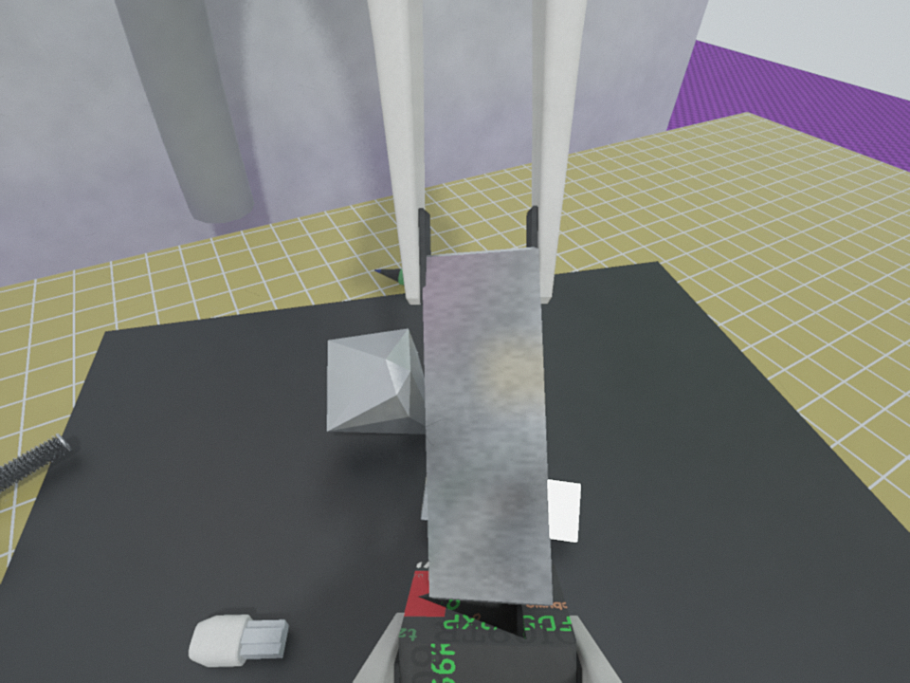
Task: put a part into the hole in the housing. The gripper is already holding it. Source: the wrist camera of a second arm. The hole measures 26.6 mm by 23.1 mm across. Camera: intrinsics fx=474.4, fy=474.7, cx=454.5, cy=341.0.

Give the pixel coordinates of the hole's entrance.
(485, 597)

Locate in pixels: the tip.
(493, 587)

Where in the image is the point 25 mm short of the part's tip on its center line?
(490, 470)

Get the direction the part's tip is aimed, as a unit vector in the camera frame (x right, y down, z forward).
[0.03, 1.00, -0.07]

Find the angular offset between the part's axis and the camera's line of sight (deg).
67

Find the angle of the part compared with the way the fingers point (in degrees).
13

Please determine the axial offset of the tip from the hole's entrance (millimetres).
3

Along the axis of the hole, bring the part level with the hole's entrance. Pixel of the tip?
(494, 601)

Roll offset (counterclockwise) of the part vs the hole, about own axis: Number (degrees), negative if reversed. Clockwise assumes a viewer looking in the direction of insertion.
22

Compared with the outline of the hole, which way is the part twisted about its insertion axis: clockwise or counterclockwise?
It's twisted counterclockwise.

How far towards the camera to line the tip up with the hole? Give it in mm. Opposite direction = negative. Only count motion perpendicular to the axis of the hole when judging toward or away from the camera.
-1

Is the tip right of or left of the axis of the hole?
Right

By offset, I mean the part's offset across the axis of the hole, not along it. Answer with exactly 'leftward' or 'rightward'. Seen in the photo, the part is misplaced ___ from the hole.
rightward

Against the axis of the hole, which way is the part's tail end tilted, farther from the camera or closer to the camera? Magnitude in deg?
7 degrees farther

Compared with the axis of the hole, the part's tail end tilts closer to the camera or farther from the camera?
Farther

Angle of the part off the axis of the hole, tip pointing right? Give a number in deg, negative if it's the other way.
1

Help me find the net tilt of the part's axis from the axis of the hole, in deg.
7
